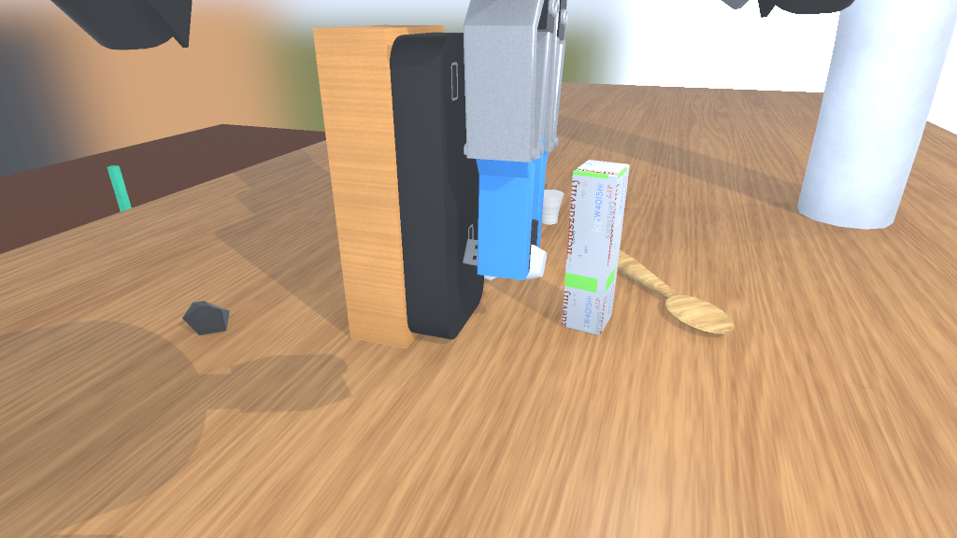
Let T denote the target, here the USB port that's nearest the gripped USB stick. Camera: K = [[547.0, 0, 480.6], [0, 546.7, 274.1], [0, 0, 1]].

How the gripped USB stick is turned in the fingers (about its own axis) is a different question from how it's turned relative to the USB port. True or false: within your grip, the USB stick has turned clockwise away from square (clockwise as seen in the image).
True
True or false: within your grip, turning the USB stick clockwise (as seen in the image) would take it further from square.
True
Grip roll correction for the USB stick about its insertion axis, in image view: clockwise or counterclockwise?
counterclockwise
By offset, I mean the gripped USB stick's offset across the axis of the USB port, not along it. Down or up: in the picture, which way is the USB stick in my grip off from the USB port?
down
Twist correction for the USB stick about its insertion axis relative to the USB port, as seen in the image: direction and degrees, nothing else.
counterclockwise 31.0°
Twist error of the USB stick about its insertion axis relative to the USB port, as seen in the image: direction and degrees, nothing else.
clockwise 31.0°
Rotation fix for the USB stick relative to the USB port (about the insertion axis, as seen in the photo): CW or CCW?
CCW
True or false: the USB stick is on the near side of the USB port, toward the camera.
True
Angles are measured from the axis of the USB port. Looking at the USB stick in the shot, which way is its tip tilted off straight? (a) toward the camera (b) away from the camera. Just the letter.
b
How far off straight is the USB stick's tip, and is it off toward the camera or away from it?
4.1°, away from the camera
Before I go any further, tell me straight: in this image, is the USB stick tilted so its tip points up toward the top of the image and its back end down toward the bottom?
Yes
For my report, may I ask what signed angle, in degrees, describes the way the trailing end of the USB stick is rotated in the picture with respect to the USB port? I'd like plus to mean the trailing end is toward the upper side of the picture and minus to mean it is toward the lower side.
-2.0°
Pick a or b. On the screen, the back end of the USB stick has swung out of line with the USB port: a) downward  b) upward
a
